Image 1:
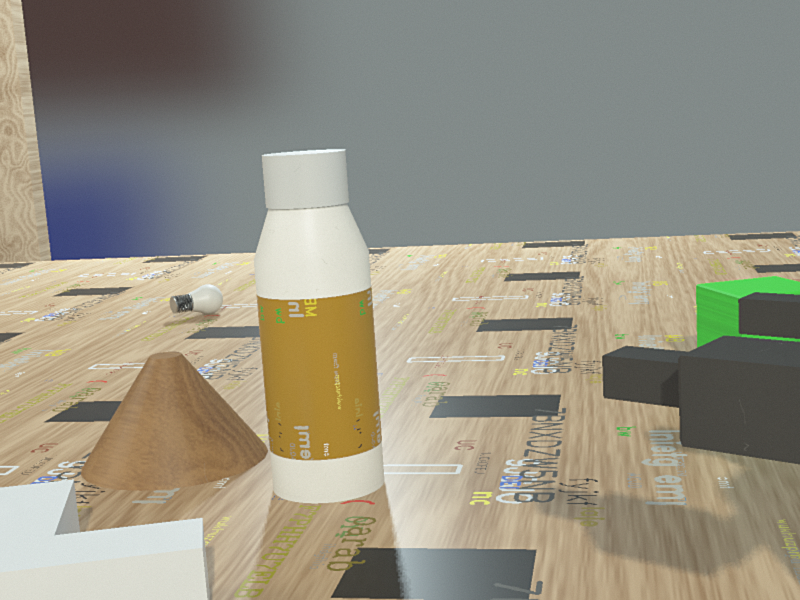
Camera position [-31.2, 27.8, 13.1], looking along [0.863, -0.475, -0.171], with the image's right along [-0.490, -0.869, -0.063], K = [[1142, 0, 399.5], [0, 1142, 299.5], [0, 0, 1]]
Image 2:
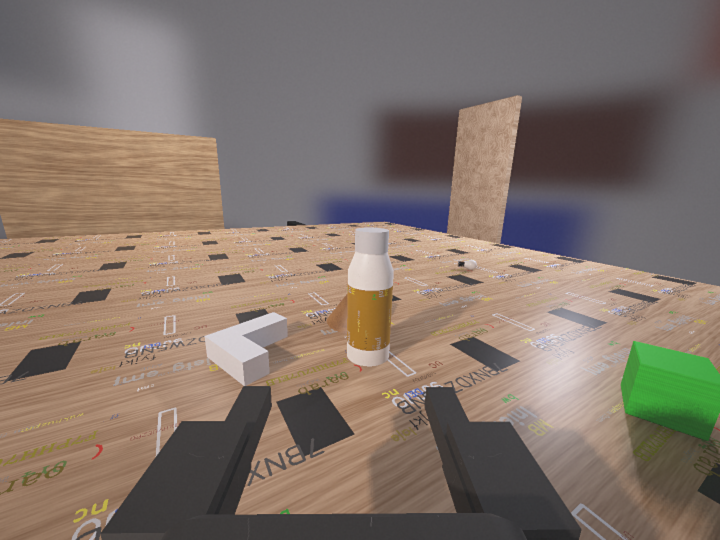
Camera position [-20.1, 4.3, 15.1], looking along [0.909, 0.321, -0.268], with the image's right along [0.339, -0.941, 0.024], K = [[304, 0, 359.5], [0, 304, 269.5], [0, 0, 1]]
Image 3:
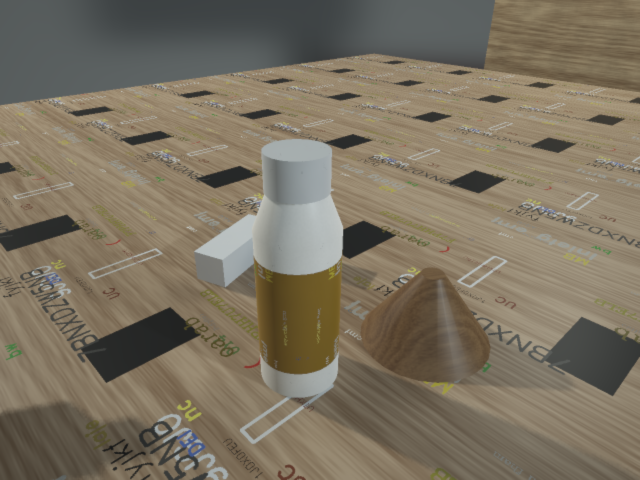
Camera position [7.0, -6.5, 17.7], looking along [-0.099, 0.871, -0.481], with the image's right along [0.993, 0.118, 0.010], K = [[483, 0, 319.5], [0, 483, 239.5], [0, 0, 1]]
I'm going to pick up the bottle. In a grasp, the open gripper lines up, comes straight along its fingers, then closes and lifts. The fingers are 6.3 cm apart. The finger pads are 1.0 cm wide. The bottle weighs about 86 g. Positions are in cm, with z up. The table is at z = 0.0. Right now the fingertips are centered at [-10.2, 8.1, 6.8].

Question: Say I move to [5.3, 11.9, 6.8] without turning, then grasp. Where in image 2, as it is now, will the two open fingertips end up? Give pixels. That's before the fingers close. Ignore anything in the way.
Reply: [338, 280] and [407, 281]

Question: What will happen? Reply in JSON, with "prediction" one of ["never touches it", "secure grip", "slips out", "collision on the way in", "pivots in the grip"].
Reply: {"prediction": "secure grip"}
